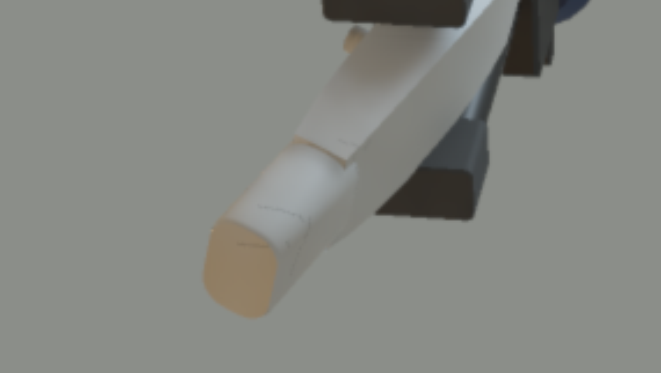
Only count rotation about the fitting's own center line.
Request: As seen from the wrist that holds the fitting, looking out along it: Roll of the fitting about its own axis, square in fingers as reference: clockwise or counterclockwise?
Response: Counterclockwise
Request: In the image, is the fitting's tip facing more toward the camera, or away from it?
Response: Toward
